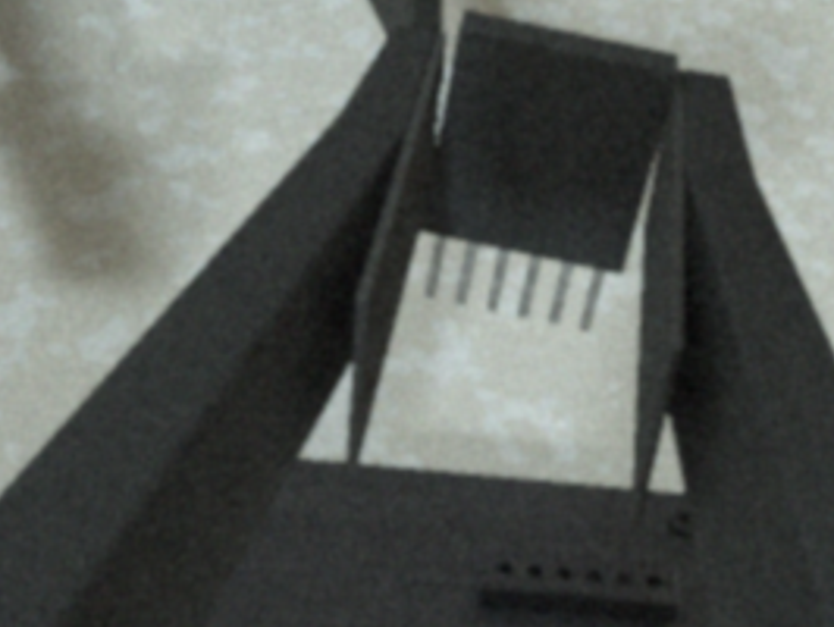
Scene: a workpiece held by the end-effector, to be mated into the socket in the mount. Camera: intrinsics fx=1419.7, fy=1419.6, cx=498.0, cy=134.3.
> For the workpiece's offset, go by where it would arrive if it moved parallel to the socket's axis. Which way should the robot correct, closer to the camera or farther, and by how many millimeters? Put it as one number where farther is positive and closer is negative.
-7.4 mm

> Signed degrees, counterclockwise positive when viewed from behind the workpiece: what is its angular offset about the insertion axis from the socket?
-5.3

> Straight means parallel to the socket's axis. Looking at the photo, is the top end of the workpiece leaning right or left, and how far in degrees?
Right, 3.7°

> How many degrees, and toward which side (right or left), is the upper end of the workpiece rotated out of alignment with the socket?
3.7° to the right

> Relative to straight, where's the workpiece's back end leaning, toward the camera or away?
It's leaning away from the camera.

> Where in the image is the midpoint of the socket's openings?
(579, 573)

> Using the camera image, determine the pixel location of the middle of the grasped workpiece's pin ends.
(507, 311)

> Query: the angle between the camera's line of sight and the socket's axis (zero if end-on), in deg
40.5°

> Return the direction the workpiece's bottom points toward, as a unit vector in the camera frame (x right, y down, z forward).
[-0.18, 0.85, 0.50]

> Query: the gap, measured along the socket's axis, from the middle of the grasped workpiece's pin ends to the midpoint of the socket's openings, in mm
31.2 mm

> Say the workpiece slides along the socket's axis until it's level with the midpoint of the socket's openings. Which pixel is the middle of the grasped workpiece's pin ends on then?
(478, 505)
